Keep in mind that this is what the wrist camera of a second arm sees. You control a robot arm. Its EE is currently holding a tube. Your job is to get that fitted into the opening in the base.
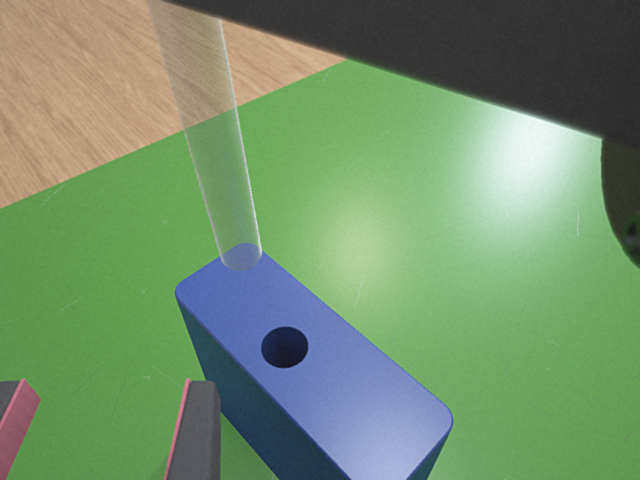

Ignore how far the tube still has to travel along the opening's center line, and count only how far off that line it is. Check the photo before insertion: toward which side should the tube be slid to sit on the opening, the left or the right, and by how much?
The right, 7 mm

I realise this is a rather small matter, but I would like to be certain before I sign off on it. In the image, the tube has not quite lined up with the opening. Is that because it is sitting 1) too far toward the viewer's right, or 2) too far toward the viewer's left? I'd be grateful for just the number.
2

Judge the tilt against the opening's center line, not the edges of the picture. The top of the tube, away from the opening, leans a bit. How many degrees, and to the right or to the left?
2° to the left

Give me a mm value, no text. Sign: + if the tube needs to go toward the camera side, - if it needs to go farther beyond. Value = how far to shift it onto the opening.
4

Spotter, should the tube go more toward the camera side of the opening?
Yes

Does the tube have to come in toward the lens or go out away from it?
in

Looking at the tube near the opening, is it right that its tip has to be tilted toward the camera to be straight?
Yes
